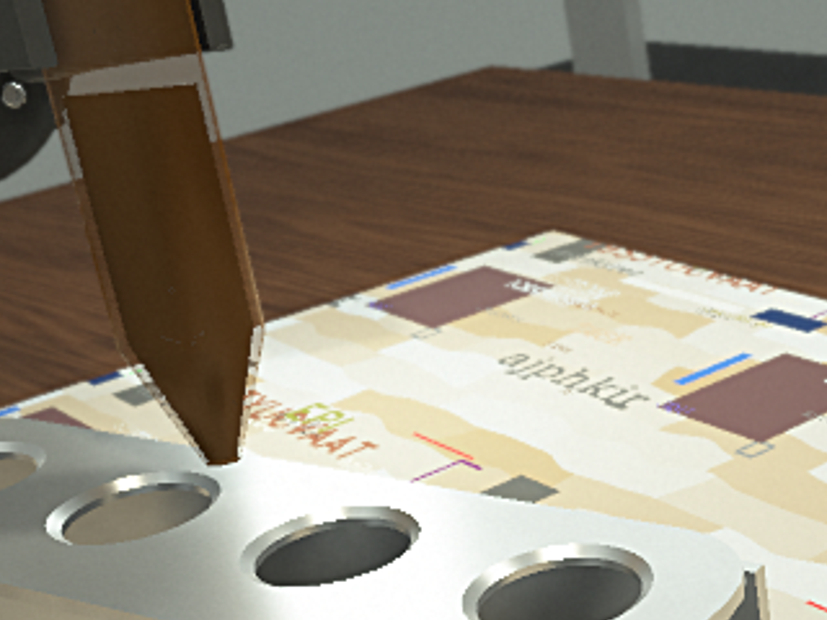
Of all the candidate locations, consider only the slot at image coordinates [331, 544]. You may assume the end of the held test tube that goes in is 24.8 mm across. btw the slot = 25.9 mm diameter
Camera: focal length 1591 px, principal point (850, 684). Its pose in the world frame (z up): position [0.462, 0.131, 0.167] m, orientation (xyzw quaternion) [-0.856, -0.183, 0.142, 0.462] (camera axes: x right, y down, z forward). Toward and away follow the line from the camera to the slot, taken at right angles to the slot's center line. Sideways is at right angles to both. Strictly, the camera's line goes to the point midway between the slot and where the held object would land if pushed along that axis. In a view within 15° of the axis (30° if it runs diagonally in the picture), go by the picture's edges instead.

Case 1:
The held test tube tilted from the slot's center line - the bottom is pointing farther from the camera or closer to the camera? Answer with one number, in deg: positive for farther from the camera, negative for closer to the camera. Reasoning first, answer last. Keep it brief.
If it were straight, the held test tube would be seen about 69° from end-on
It's seen about 77° from end-on
Its upper end leans 77 - 69 = 8° farther from the camera, so its bottom points closer to the camera
So: -8

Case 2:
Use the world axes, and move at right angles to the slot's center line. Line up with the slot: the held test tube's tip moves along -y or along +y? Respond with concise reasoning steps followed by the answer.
Move right ≈ 13.3 mm, along [0.64, 0.76, 0.00]
Move farther from the camera ≈ -37.2 mm, along [-0.76, 0.64, 0.00]
y: 13.3 × 0.76 + -37.2 × 0.64 = -13.7 mm
So: -y

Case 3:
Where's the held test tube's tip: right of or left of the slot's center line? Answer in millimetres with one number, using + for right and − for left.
-13.3

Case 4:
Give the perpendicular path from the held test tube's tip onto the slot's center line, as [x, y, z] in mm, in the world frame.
[37.0, -13.8, 0.0]

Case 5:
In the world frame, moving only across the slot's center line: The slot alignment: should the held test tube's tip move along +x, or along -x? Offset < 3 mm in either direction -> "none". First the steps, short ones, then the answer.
Move right ≈ 13.3 mm, along [0.64, 0.76, 0.00]
Move farther from the camera ≈ -37.2 mm, along [-0.76, 0.64, 0.00]
x: 13.3 × 0.64 + -37.2 × -0.76 = 36.8 mm
So: +x

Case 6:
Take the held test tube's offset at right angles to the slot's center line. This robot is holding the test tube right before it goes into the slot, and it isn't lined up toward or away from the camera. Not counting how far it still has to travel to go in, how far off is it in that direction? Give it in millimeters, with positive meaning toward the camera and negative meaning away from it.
-37.2 mm

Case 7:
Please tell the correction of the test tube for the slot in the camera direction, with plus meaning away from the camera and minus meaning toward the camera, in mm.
-37.2 mm

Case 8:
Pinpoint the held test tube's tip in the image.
(223, 461)

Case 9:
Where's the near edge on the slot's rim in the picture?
(342, 576)

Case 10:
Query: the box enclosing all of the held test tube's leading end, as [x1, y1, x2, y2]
[205, 456, 241, 466]

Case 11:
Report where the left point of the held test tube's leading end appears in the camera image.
(205, 464)

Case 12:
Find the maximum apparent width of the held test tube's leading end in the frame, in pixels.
36

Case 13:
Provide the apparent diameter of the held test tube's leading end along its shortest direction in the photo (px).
8

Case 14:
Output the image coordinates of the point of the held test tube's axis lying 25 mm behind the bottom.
(188, 323)

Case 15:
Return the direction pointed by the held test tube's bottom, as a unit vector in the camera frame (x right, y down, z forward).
[0.08, 0.91, 0.40]

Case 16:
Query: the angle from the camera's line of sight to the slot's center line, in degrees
66

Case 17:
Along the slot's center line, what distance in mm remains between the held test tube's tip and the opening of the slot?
4.1 mm

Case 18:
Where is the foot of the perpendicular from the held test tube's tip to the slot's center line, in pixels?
(325, 522)

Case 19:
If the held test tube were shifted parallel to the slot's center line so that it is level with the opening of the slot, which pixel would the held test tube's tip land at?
(229, 481)

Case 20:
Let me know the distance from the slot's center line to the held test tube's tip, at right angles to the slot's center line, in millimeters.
39.5
